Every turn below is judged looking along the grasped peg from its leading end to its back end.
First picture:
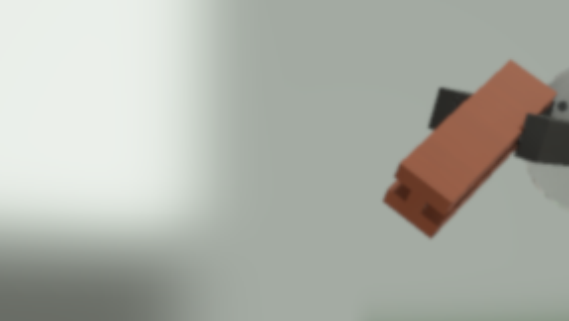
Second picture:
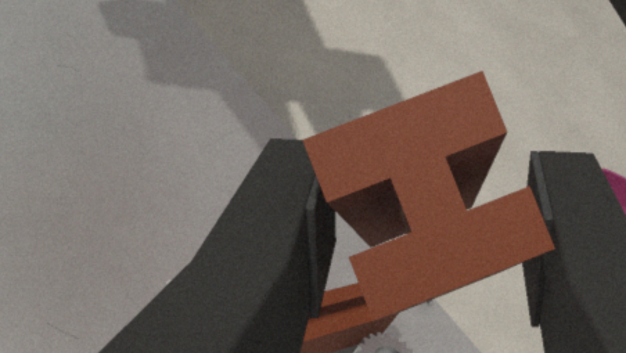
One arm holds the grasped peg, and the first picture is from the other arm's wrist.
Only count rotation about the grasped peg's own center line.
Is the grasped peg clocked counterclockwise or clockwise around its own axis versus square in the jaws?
clockwise
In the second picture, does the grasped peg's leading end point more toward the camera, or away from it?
away
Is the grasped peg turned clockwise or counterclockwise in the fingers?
clockwise
